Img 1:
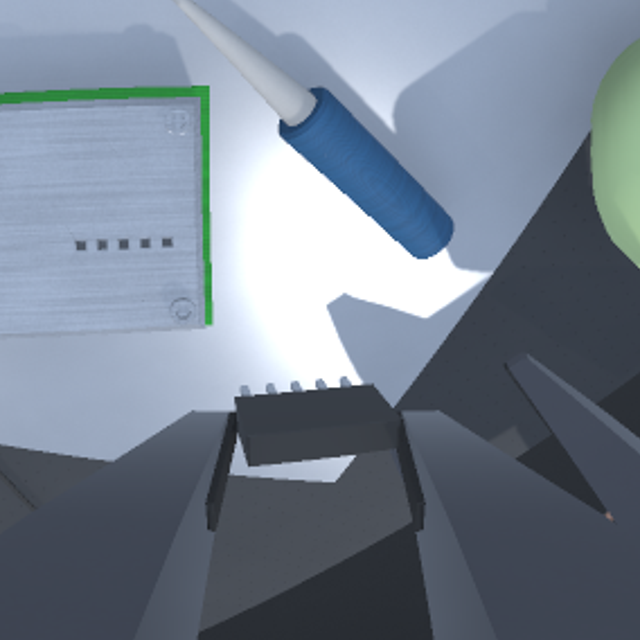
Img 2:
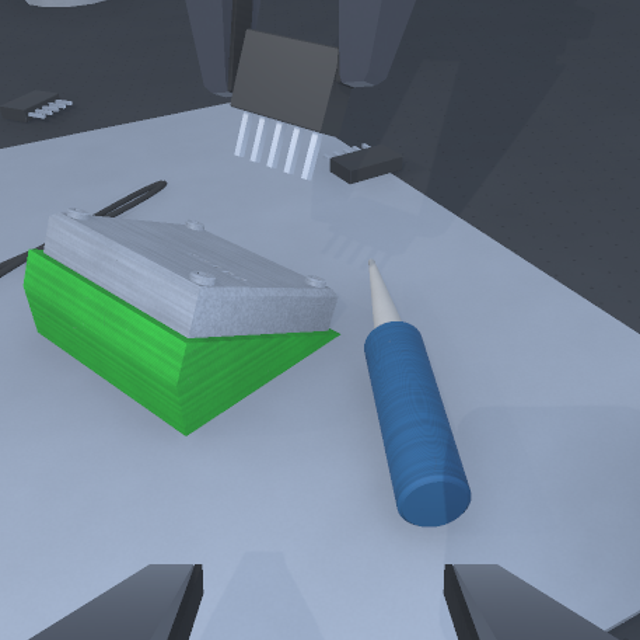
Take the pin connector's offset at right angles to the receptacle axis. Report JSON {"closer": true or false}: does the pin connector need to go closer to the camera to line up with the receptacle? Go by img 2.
{"closer": false}
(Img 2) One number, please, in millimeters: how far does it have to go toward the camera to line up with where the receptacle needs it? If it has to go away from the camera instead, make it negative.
-40 mm
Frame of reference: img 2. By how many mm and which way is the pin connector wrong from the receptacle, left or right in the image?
7 mm right
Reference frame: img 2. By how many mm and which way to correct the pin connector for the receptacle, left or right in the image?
7 mm left
